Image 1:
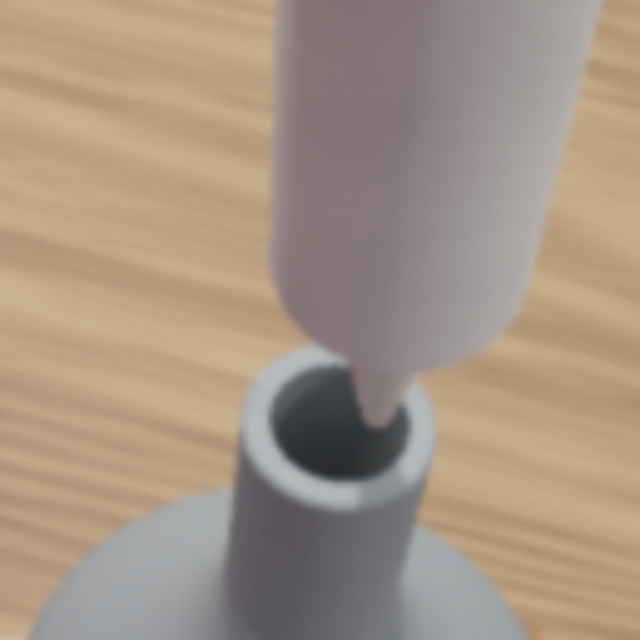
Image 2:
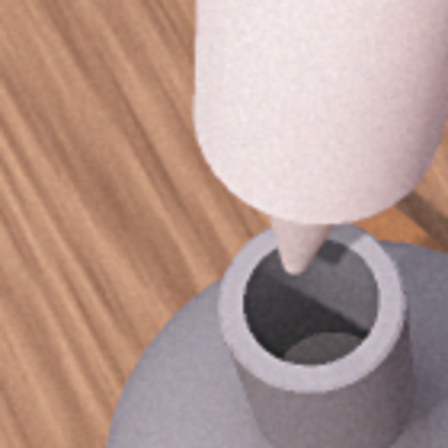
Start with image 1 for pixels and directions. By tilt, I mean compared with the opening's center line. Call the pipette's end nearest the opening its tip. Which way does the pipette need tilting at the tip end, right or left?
Left
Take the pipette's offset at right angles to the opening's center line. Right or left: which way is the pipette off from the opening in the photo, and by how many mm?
Right, 3 mm
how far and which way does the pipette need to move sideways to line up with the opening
3 mm left
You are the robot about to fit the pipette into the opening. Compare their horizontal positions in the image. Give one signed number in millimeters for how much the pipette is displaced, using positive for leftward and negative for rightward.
-3 mm
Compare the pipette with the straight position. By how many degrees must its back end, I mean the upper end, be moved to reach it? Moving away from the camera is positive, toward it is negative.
+9°
